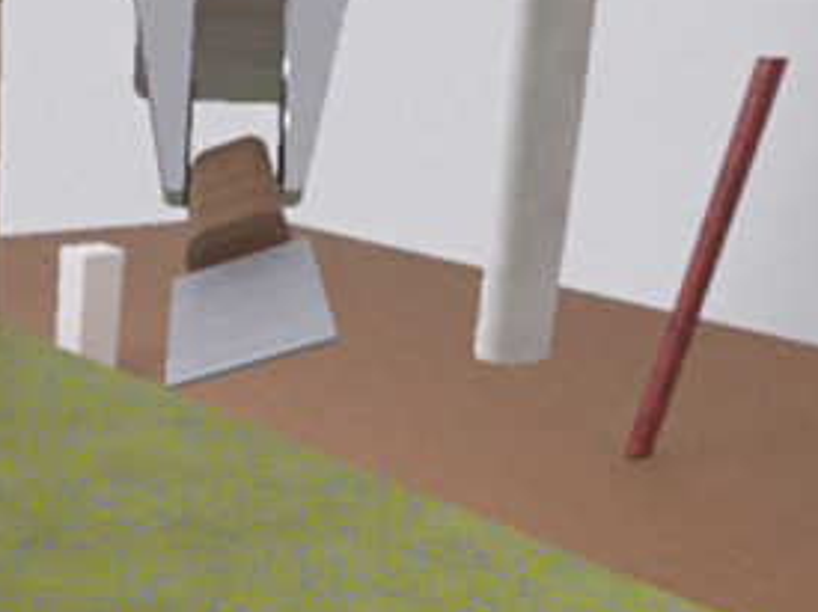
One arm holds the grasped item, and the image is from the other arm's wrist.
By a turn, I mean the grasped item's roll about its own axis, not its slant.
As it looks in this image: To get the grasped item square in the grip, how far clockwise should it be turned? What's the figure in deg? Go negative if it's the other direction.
+17.5
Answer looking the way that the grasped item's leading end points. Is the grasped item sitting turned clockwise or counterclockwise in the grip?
clockwise
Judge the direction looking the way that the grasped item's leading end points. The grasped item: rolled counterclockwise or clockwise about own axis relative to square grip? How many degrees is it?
clockwise, 17.5°
